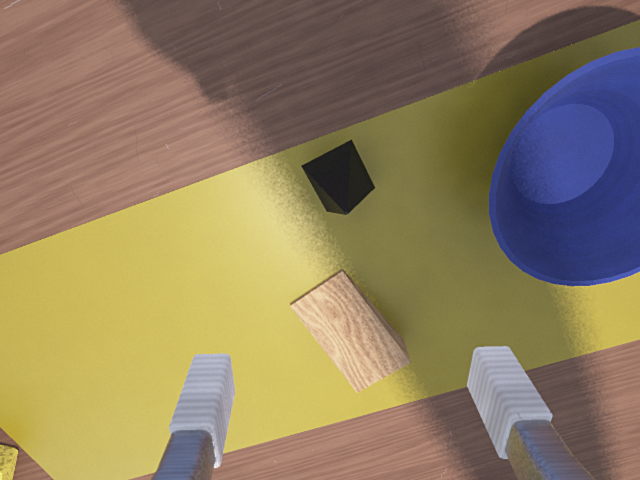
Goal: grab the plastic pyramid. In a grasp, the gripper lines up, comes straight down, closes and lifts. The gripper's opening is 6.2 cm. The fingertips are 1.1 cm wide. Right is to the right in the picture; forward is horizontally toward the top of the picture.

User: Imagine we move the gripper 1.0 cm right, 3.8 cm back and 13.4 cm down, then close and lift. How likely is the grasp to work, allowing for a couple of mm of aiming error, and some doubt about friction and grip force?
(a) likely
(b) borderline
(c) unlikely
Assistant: c

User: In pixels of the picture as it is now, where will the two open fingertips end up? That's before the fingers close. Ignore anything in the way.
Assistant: (291, 255) and (396, 253)

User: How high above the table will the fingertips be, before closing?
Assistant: 3.4 cm

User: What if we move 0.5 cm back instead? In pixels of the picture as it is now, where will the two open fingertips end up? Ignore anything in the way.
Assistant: (235, 387) and (466, 380)

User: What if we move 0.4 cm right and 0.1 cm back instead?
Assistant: (250, 377) and (485, 370)

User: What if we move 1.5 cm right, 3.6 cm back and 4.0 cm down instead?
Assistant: (297, 368) and (458, 363)
